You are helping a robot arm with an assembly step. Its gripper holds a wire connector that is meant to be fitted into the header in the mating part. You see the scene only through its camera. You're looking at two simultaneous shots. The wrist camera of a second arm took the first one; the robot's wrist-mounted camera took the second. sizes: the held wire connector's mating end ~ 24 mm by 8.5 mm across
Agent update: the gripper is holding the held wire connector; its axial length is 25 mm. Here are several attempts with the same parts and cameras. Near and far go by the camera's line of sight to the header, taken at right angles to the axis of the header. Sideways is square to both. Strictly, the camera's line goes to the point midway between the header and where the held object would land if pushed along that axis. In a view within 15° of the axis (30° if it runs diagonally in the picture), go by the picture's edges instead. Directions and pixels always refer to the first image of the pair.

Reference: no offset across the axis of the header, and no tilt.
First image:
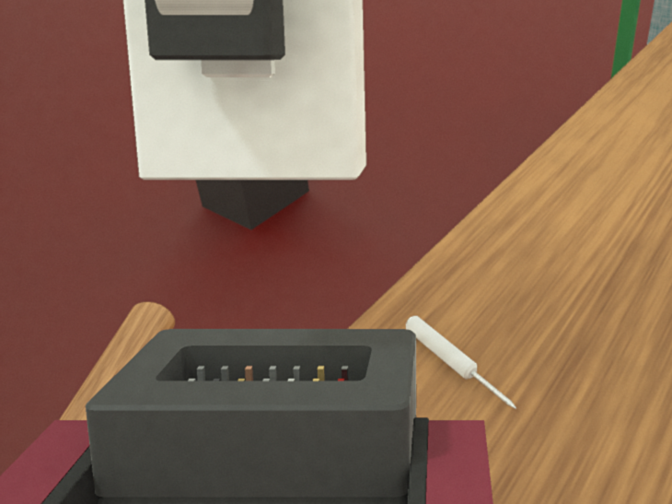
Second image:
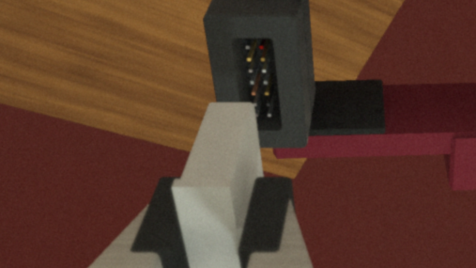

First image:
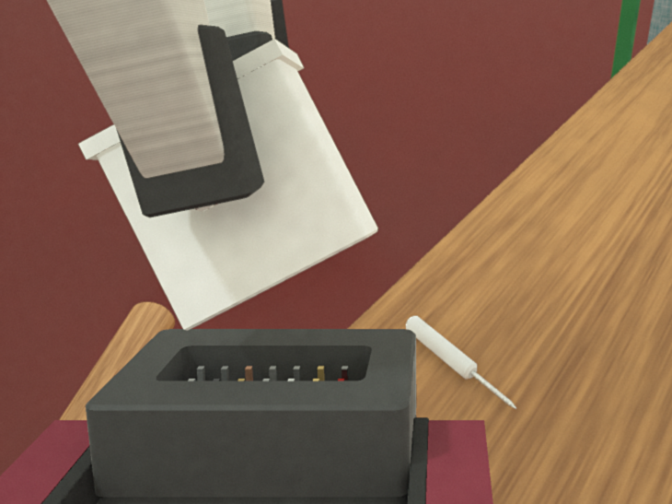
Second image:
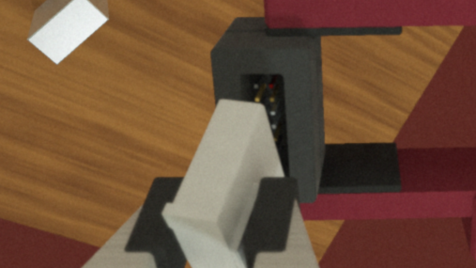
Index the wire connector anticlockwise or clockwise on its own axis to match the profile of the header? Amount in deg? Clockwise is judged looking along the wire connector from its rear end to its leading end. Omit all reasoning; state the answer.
0 deg
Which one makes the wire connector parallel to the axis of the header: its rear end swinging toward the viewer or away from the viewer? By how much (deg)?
toward, 19 deg

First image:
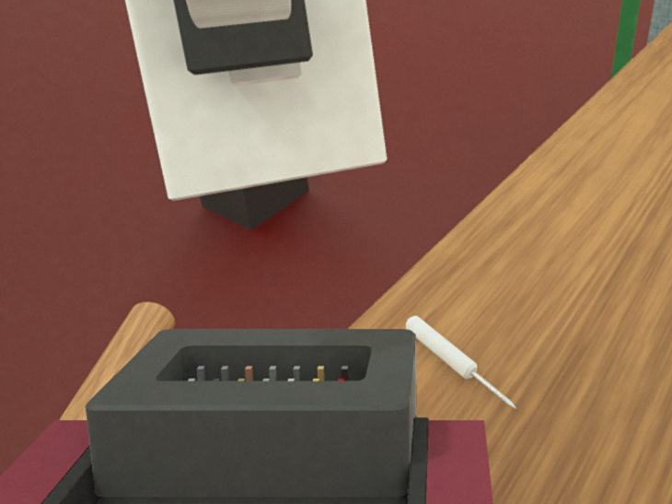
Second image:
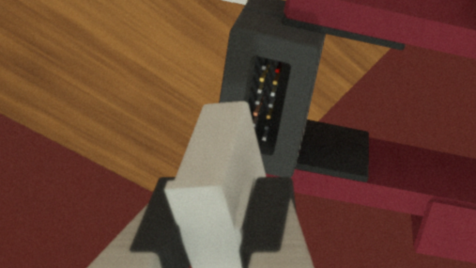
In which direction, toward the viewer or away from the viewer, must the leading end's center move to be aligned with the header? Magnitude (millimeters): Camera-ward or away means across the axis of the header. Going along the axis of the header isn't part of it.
toward, 0.3 mm
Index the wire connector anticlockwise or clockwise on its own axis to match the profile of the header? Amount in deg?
clockwise, 19 deg
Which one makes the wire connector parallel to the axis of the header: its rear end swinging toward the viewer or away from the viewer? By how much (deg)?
away, 1 deg

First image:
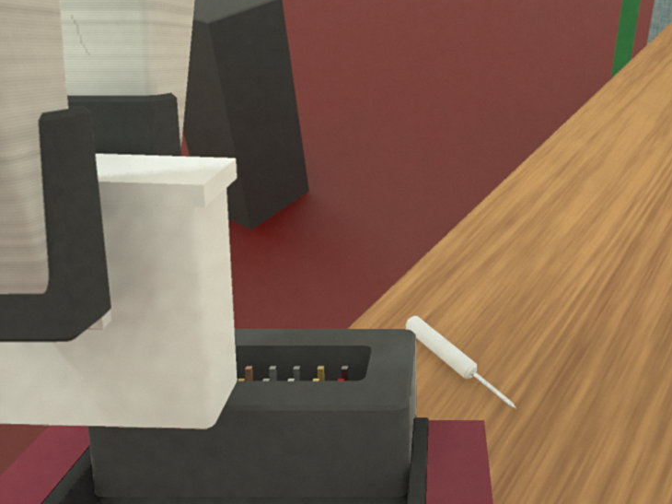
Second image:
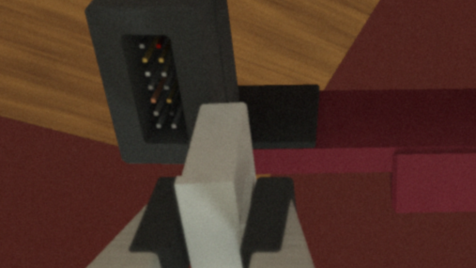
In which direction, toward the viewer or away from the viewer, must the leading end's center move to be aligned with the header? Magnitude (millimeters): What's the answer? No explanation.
away, 7.0 mm
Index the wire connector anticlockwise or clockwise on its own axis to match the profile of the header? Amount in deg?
clockwise, 1 deg
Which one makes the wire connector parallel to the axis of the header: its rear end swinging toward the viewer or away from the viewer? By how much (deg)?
away, 5 deg

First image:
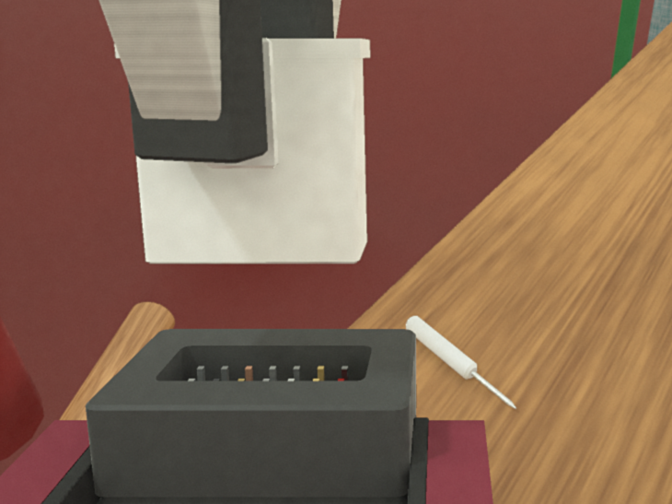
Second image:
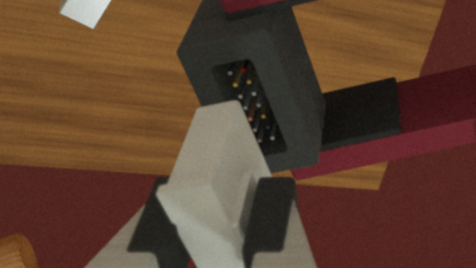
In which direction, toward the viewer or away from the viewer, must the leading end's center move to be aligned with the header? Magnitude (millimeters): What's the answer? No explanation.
away, 0.1 mm
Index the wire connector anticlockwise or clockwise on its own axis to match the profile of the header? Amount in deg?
0 deg
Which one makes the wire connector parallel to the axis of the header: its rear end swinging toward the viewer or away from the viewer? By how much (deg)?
0 deg

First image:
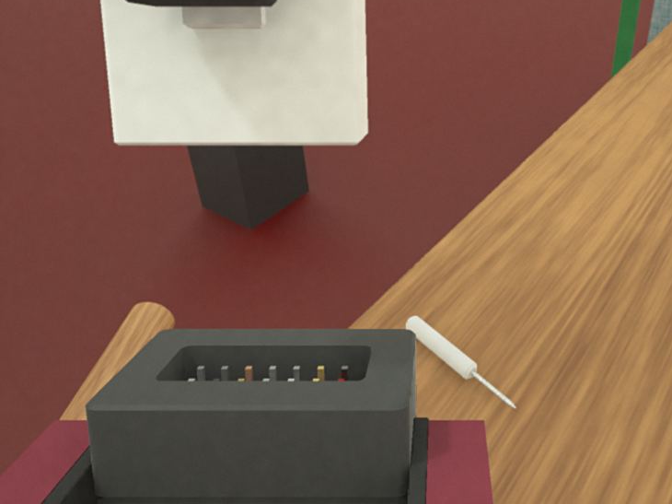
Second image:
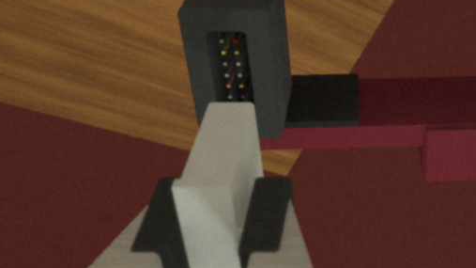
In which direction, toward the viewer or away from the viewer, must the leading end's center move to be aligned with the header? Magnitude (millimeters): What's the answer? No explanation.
away, 6.7 mm
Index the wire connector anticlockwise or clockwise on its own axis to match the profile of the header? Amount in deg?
0 deg
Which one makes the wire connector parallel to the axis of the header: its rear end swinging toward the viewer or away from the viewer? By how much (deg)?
0 deg
